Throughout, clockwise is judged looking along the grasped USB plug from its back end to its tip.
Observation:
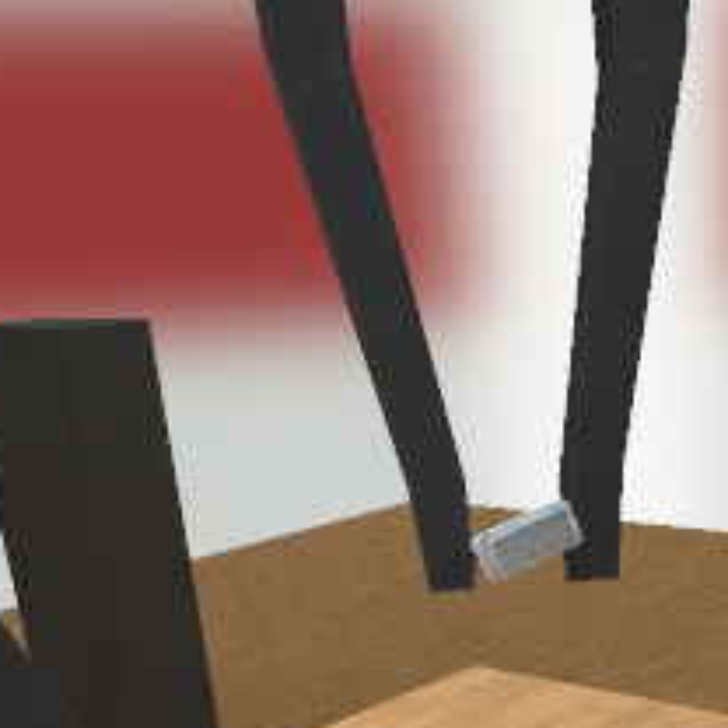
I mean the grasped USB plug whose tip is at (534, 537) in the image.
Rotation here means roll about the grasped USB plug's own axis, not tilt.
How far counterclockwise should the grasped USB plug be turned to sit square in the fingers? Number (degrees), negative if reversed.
20
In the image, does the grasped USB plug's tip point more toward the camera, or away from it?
Toward
